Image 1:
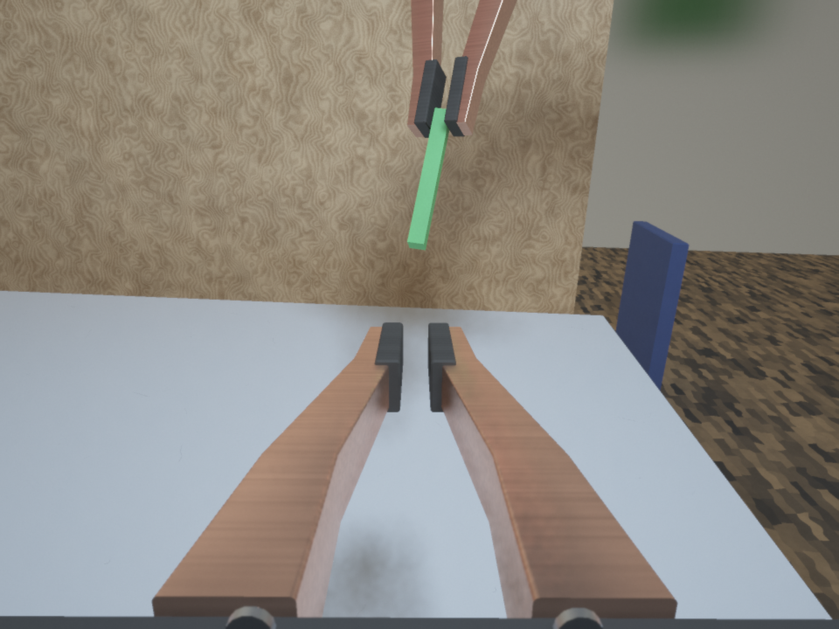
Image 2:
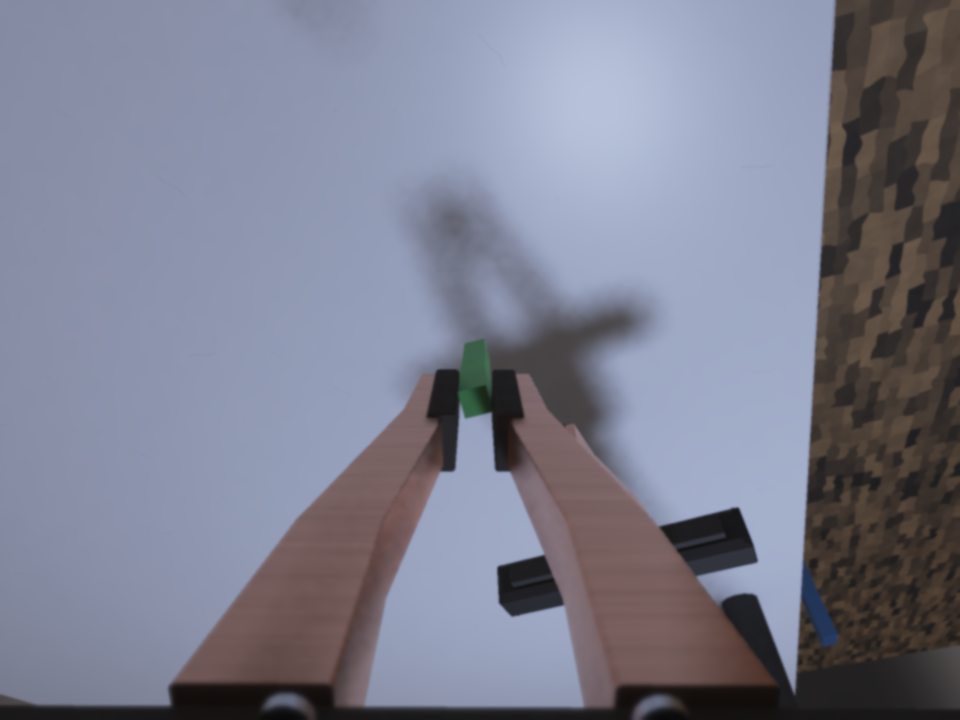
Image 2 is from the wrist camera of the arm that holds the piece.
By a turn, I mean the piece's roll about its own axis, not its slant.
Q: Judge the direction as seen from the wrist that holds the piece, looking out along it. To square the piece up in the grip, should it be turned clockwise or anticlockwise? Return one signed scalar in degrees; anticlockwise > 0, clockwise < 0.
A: -15
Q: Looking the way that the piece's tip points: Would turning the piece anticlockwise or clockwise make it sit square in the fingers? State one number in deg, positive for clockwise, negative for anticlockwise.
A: +15
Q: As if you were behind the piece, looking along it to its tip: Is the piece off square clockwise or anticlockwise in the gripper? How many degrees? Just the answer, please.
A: anticlockwise, 15°
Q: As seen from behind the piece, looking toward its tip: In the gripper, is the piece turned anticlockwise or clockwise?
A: anticlockwise
